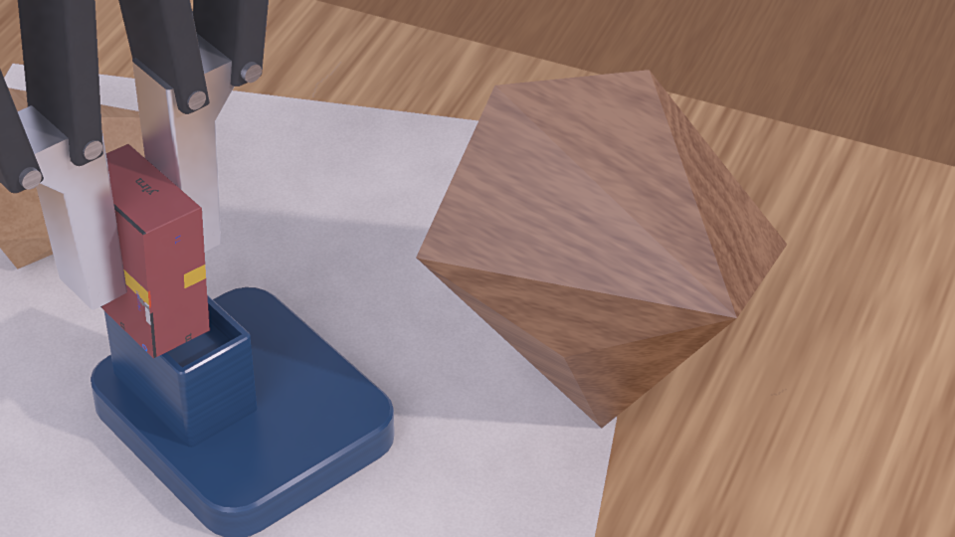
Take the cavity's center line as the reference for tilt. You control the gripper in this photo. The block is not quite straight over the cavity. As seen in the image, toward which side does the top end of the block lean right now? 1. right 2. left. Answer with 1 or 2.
1

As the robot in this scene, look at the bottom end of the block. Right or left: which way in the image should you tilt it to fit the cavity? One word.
right

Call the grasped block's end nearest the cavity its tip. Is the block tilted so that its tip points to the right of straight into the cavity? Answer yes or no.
no

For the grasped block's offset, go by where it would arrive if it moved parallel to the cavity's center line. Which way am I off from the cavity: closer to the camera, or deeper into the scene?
Closer to the camera.

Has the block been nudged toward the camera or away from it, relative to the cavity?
Toward it

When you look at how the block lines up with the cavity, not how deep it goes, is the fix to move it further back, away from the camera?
Yes

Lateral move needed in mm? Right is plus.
7 mm
